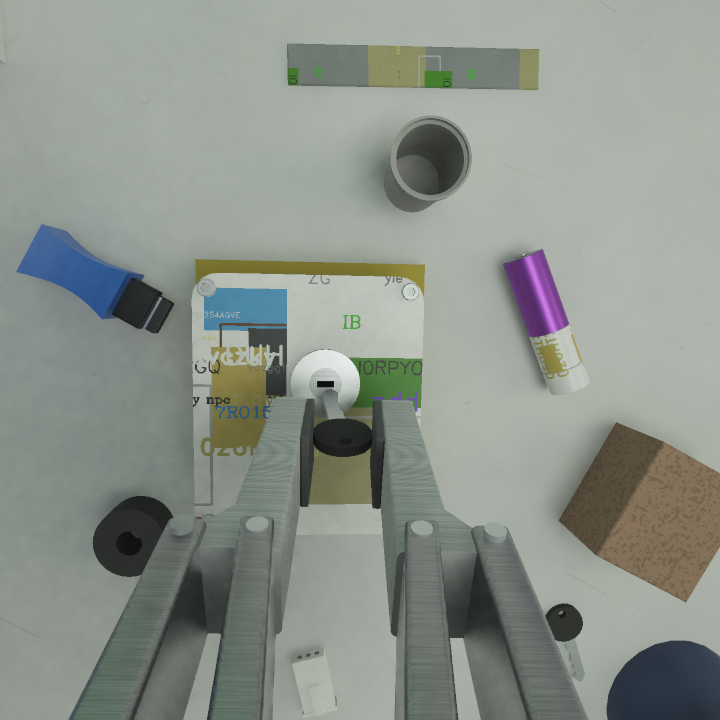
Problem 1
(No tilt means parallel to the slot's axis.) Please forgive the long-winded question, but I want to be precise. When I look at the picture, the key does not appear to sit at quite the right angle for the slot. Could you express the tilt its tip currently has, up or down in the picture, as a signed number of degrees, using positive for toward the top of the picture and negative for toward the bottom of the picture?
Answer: +16°

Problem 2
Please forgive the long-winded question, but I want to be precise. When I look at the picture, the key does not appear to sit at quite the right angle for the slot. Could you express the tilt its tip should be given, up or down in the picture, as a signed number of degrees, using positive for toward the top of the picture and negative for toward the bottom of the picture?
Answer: -16°

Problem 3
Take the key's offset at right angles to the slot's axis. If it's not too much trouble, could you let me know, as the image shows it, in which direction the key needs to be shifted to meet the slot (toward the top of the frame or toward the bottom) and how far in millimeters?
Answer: Toward the top of the frame, 2.7 mm

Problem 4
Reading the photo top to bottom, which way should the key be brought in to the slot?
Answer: Toward the top

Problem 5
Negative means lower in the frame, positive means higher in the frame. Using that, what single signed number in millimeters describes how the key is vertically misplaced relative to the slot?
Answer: -2.7 mm

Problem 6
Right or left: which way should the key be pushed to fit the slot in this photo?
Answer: It should be pushed to the left.

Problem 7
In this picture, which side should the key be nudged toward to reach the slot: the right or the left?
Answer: It should be nudged toward the left.

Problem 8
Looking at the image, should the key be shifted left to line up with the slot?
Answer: Yes

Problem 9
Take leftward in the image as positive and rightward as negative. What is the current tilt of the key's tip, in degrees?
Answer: 6°

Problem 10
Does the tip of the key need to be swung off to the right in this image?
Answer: Yes.

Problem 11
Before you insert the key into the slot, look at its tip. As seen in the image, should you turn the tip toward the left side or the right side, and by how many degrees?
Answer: The right side, 6 degrees
